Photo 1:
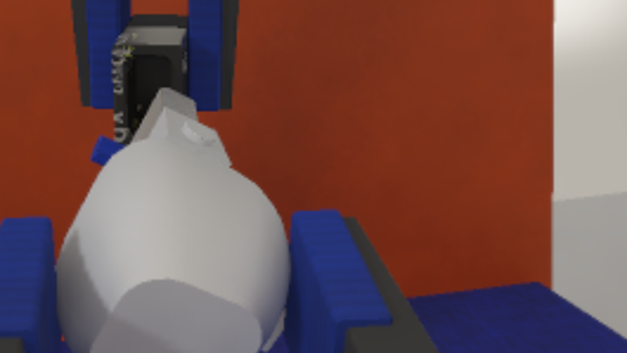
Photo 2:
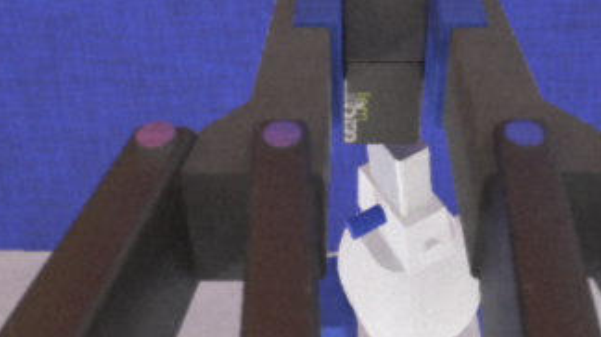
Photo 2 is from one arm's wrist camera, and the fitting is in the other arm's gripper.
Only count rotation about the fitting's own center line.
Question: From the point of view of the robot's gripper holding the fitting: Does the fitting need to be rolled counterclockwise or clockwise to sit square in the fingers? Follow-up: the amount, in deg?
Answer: counterclockwise, 27.5 deg
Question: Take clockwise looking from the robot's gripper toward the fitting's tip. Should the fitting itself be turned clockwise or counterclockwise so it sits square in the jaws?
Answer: counterclockwise
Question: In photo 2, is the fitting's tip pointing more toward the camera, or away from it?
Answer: toward
